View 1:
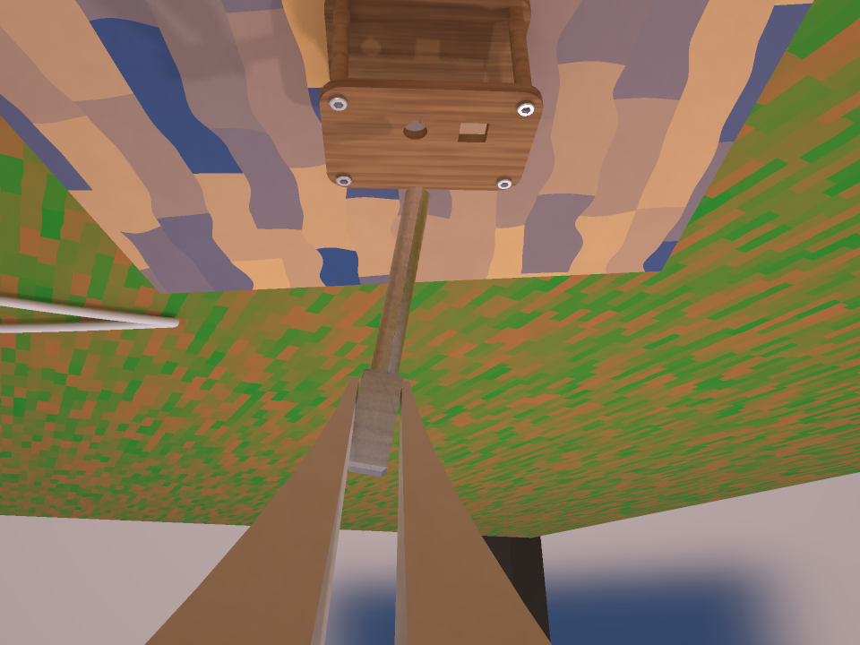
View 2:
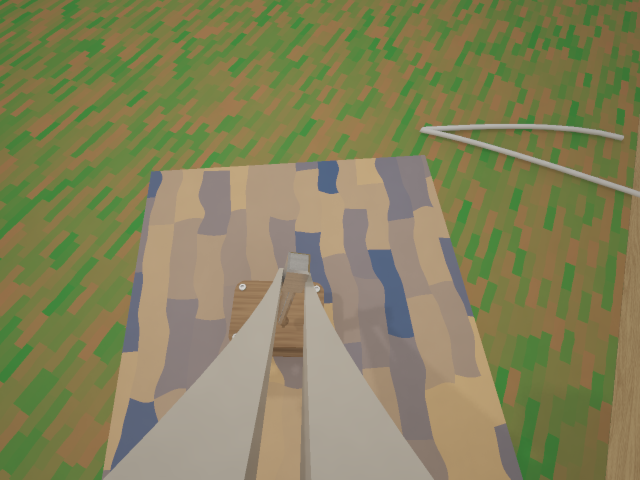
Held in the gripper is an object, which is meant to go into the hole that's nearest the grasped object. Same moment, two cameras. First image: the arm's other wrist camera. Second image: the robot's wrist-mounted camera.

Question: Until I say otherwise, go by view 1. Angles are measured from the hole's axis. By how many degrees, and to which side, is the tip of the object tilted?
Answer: 11° to the right
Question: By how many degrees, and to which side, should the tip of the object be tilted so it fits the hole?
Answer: 11° to the left
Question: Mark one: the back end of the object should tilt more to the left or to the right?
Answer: right
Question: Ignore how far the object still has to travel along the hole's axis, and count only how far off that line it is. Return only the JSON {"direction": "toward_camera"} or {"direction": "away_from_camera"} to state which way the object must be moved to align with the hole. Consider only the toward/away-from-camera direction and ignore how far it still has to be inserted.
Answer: {"direction": "away_from_camera"}
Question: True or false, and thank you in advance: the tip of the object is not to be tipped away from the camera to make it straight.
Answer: False
